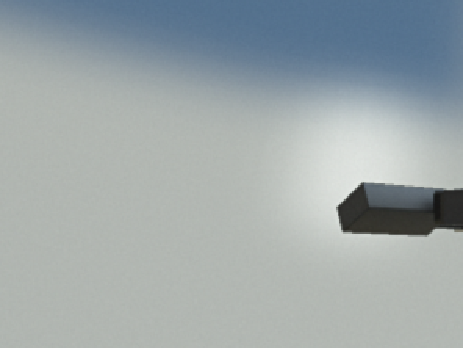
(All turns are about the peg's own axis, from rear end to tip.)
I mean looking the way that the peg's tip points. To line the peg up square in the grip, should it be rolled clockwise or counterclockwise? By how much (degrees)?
26.8° counterclockwise
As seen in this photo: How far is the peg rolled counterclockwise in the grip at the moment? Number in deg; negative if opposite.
26.8
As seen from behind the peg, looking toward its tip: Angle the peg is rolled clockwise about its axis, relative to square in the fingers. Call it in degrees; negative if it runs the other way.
26.8
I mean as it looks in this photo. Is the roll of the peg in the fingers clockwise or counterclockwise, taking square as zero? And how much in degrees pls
26.8° counterclockwise
